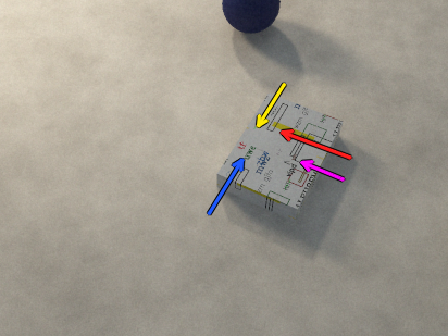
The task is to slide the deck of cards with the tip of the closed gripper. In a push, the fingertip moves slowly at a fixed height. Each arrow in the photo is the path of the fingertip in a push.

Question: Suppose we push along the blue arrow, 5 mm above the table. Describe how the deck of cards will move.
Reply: It slides, and turns clockwise by about 15° (seen from above).

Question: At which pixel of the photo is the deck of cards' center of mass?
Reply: [280, 153]

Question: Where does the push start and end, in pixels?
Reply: From [209, 213] to [242, 160]
